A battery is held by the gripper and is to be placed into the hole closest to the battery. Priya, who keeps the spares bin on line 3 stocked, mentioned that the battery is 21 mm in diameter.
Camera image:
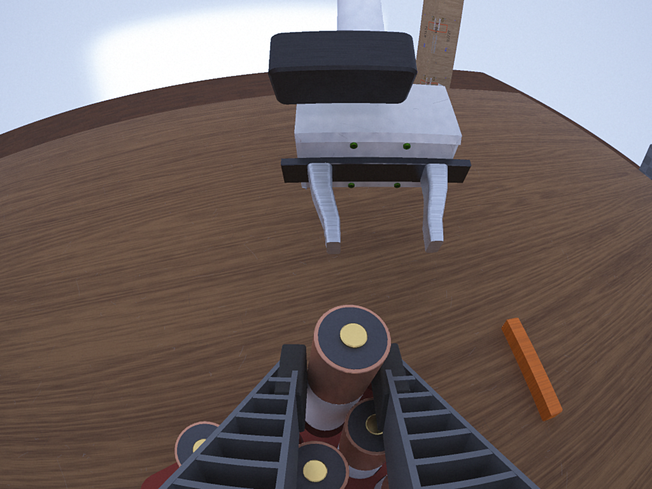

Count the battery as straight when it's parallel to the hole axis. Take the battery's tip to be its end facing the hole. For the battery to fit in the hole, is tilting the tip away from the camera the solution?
No
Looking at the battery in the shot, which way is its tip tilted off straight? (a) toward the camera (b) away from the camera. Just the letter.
b
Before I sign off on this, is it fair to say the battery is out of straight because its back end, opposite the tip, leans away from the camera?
No
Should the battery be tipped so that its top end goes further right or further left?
left
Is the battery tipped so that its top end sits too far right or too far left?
right
